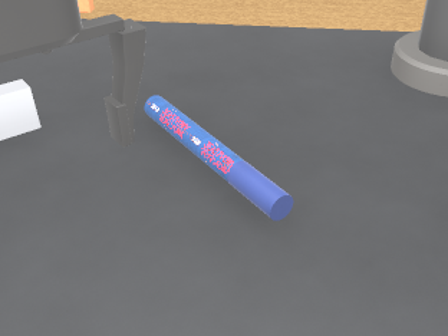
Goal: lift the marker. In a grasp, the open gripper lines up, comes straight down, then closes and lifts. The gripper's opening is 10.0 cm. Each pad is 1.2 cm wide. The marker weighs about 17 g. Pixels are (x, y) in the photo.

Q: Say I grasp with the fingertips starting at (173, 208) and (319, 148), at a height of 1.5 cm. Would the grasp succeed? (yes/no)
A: no
